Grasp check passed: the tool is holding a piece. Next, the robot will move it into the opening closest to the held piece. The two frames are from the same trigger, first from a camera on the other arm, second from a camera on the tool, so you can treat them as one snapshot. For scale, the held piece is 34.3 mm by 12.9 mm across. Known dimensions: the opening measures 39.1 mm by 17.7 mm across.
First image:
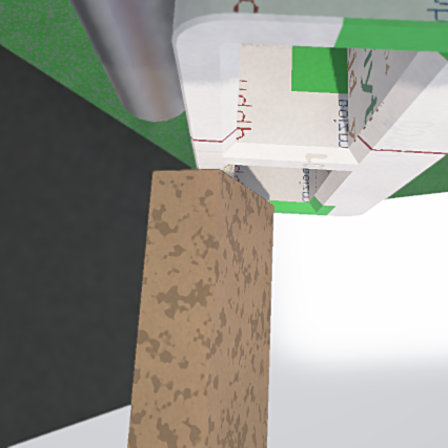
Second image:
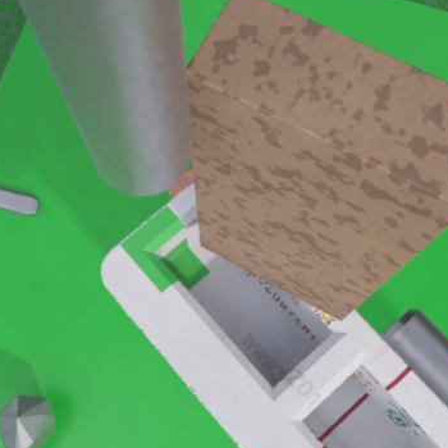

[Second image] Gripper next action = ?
Twist the piece 20.0° clockwise, as seen from its tail end. Move the piece 9.0 mm left and 7.1 mm toward the bottom of the picture. Then guide it straight in.
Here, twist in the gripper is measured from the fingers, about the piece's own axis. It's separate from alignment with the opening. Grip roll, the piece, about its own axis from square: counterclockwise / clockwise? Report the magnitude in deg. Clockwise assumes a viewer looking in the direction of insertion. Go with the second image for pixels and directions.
25.2° clockwise
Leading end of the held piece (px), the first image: [220, 189]
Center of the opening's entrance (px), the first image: [277, 192]
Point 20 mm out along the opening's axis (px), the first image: [274, 295]
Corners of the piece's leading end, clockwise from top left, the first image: [153, 170], [220, 168], [274, 204], [219, 205]
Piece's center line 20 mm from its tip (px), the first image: [214, 292]
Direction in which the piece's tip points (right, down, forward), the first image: [0.07, -0.95, 0.30]
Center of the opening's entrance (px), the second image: [242, 290]
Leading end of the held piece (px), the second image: [282, 257]
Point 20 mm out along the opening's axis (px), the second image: [245, 271]
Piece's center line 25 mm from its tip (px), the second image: [293, 228]
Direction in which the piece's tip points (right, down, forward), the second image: [0.04, 0.31, 0.95]
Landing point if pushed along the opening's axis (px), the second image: [282, 257]
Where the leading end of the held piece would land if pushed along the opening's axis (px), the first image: [220, 188]
